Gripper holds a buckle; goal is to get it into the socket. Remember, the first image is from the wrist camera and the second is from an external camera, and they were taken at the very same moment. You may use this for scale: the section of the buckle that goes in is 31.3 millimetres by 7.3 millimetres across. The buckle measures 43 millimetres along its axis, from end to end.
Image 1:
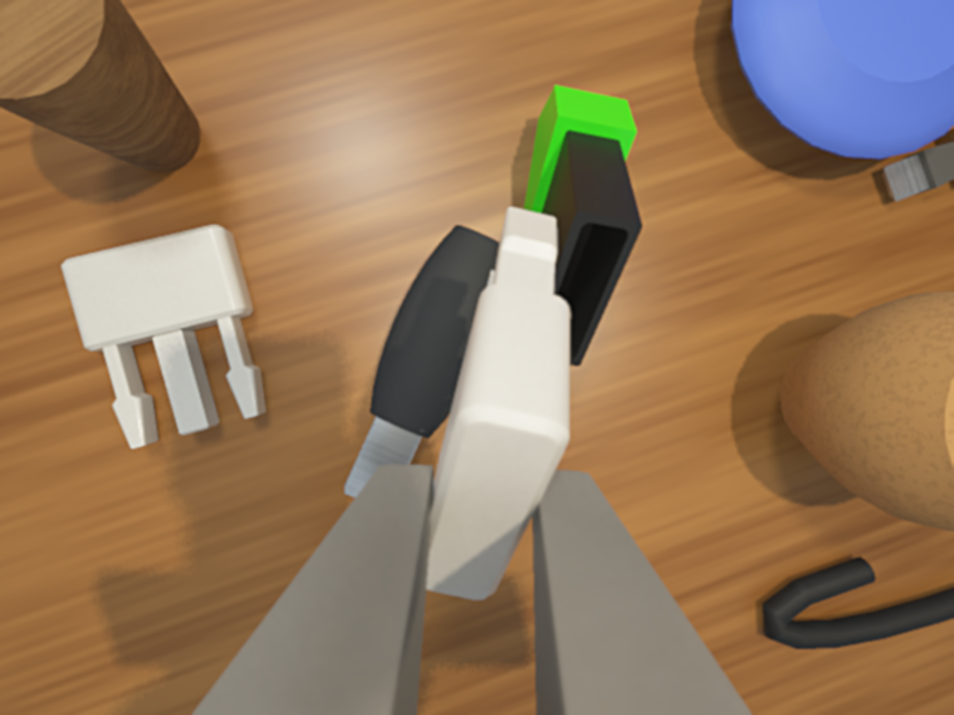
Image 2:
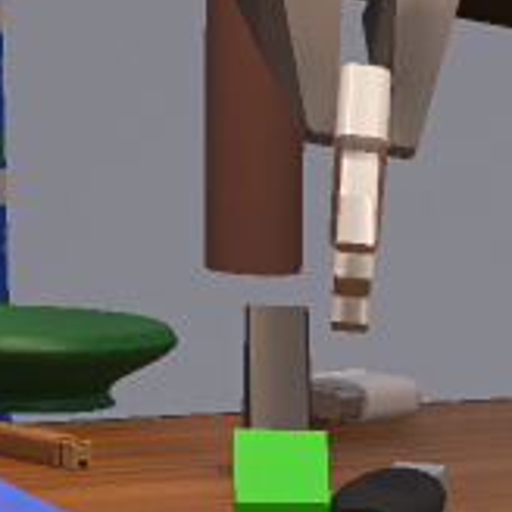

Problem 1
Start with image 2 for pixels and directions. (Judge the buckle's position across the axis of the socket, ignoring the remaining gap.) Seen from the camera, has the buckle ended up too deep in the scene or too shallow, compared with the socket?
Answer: Too shallow
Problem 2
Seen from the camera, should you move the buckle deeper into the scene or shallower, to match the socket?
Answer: Deeper
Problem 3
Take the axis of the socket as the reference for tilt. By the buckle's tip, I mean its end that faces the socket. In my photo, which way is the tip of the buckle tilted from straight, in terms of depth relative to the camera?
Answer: Away from the camera
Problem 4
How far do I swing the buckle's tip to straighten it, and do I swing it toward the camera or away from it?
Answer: 2°, toward the camera
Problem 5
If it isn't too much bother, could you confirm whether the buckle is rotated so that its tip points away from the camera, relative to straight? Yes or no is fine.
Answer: Yes
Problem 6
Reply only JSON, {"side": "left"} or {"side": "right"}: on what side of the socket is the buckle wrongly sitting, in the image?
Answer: {"side": "right"}
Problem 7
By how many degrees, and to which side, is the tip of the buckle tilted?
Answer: 5° to the left
